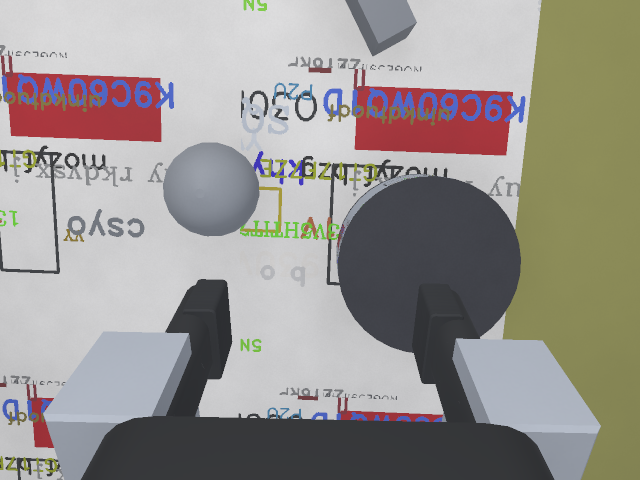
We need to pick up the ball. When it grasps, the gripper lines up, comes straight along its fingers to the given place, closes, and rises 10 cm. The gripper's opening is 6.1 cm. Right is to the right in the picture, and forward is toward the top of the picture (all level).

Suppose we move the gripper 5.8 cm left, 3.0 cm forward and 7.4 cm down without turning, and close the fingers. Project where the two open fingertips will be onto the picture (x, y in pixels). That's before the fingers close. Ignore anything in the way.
(139, 201) and (266, 203)

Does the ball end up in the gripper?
Yes.

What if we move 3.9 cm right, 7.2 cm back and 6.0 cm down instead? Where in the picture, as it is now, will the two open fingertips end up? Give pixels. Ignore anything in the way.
(341, 413) and (467, 416)

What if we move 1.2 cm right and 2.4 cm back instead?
(266, 380) and (447, 383)

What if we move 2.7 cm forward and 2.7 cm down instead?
(242, 222) and (403, 224)

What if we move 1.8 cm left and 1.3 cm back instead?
(177, 348) and (359, 352)
